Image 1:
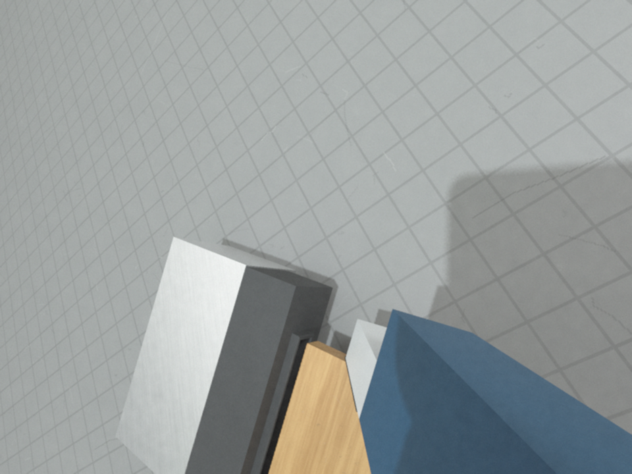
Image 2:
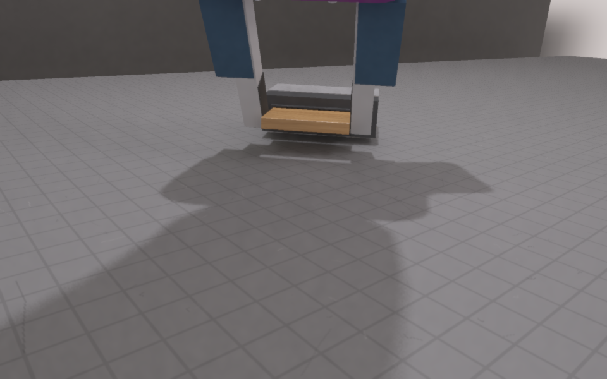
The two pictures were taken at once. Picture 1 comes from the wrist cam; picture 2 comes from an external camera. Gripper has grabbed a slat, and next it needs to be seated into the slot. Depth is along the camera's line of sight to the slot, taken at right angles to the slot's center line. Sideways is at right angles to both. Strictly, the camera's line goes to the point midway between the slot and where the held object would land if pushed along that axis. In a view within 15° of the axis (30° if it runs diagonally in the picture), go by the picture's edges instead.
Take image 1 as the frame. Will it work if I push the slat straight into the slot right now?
Yes. It's lined up and straight, so guide it straight in.

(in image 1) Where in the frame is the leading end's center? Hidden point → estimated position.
(288, 420)

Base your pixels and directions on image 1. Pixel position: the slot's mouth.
(282, 417)

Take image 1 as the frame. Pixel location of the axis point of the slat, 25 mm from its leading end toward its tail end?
(357, 464)

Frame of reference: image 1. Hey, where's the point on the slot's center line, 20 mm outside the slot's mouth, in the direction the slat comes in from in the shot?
(335, 451)

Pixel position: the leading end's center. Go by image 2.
(312, 115)

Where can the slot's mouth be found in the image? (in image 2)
(312, 114)

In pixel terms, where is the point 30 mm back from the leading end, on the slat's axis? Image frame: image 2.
(305, 124)

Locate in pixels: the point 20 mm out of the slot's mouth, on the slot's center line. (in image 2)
(308, 120)

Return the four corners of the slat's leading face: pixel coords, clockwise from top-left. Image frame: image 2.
(273, 107), (352, 112), (351, 122), (273, 117)

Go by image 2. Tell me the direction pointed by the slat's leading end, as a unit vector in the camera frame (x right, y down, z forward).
[0.13, -0.33, 0.93]

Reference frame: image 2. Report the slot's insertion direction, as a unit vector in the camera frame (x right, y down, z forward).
[0.13, -0.34, 0.93]

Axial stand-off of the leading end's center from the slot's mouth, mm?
2.4 mm

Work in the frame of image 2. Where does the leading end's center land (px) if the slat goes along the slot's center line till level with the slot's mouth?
(312, 114)

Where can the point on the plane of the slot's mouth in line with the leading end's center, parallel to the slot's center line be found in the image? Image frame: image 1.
(283, 416)
